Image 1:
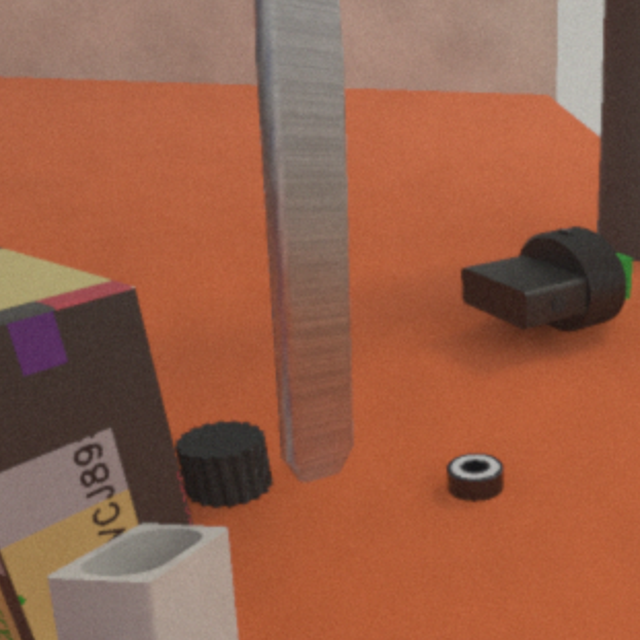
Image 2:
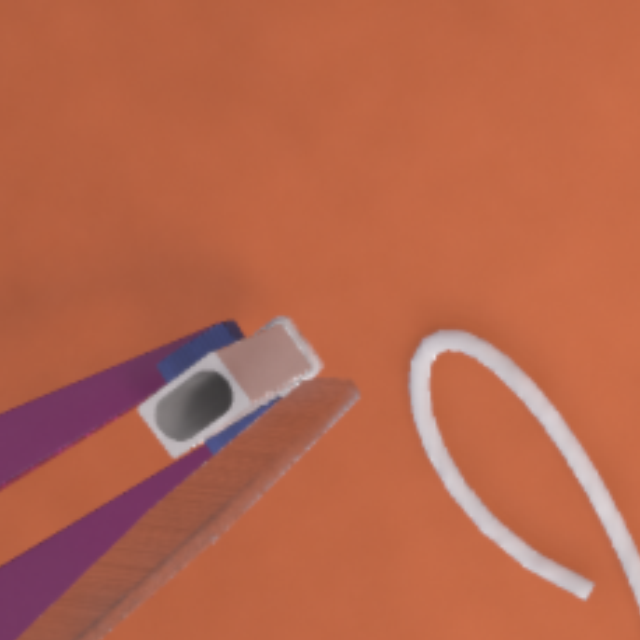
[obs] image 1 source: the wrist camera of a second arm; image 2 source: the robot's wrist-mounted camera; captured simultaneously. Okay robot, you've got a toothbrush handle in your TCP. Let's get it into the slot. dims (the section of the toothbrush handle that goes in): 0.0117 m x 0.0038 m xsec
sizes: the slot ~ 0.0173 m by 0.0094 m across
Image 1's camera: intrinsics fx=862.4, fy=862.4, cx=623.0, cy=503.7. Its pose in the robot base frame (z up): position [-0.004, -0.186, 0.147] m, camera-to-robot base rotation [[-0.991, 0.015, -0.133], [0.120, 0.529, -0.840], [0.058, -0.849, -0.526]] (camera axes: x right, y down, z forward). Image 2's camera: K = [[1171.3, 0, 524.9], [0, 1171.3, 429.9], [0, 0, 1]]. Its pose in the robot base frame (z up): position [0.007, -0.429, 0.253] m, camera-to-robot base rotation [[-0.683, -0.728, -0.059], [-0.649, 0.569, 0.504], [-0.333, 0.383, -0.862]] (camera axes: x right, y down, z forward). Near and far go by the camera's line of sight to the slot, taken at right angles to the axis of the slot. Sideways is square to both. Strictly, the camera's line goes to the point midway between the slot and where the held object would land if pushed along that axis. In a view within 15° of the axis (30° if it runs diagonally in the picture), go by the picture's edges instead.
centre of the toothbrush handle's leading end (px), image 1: (319,475)

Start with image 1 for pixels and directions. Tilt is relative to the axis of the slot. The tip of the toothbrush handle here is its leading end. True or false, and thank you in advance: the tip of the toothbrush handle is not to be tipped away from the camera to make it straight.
True
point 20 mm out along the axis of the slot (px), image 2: (145,430)
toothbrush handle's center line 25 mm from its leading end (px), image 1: (312,313)
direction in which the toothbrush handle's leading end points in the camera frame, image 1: [-0.11, 0.90, 0.43]
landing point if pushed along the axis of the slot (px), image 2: (342,380)

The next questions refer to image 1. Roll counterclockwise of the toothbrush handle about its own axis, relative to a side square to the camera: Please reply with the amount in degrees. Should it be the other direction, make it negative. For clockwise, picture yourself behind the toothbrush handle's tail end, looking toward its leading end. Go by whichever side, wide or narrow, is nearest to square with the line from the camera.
33
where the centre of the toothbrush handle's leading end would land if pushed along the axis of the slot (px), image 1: (320,494)

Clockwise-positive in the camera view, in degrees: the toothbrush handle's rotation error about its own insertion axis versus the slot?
37°

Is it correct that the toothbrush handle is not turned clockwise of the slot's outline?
No
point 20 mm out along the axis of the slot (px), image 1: (125,389)
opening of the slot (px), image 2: (193,405)

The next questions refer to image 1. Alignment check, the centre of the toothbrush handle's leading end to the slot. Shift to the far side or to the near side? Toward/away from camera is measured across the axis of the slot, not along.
near side

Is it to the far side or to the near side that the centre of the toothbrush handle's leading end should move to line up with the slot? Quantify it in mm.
near side, 19.3 mm
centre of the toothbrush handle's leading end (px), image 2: (337,383)
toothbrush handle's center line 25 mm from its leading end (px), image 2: (281,435)
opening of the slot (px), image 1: (145,550)

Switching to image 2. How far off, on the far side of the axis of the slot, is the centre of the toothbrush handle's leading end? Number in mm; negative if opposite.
-28.1
